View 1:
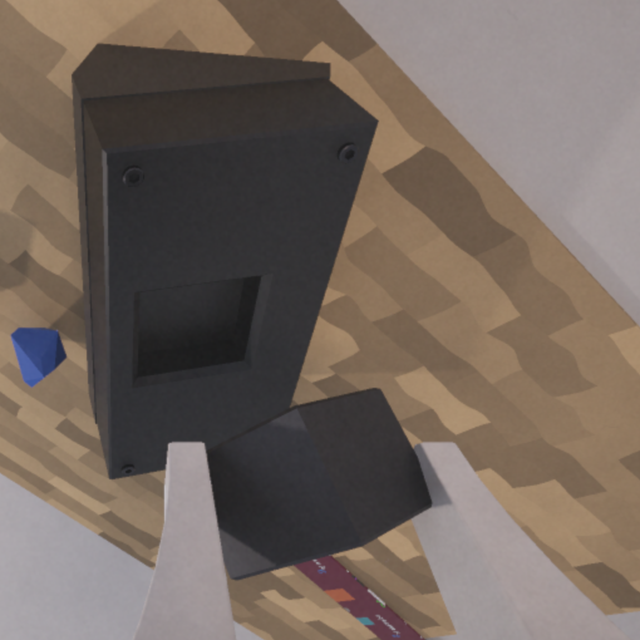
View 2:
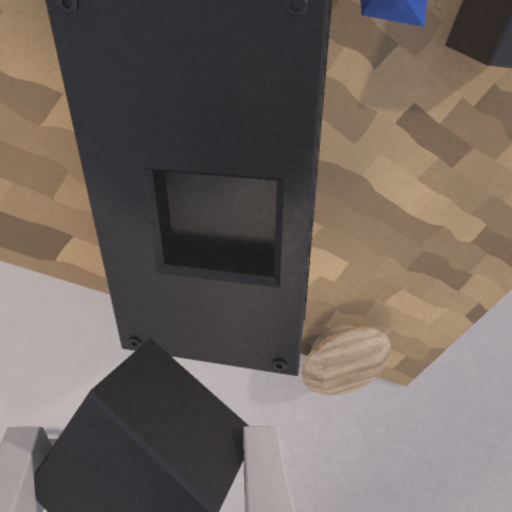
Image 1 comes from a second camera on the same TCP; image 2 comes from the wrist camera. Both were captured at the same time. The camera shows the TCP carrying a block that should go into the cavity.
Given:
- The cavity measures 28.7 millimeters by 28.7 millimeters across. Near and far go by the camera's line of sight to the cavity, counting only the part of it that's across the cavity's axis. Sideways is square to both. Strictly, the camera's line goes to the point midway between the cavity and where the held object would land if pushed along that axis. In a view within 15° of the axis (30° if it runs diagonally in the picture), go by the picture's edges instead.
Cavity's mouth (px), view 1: (198, 334)
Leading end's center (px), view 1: (281, 423)
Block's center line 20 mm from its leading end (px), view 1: (335, 539)
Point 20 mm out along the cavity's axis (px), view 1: (226, 397)
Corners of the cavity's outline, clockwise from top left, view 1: (141, 297), (264, 280), (246, 365), (138, 382)
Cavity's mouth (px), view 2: (214, 230)
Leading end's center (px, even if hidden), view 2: (169, 425)
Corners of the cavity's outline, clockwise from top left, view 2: (149, 174), (275, 185), (272, 282), (162, 268)
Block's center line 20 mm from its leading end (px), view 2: (112, 499)
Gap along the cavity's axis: 40.0 mm
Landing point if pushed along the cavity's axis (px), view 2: (213, 281)
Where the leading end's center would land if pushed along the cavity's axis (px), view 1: (208, 280)
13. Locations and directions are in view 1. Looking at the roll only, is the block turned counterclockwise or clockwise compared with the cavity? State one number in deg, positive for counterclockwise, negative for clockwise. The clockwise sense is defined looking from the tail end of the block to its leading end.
-29
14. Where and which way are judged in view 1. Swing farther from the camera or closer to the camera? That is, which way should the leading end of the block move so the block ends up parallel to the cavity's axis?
Farther
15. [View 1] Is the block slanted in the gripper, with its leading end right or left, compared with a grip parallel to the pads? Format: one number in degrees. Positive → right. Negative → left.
-20
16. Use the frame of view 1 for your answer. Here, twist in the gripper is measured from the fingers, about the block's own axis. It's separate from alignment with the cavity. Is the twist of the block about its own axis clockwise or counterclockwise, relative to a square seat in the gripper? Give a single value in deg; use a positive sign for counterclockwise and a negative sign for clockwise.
-36
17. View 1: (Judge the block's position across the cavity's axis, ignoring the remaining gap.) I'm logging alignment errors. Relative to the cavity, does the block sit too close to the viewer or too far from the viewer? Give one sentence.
It sits too close to the viewer.
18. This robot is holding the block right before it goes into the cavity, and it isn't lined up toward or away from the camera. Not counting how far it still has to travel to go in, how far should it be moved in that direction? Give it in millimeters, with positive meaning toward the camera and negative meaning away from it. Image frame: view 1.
-15.0 mm
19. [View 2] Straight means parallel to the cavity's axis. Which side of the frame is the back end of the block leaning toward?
Left
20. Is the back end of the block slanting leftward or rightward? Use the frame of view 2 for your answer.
It slants leftward.
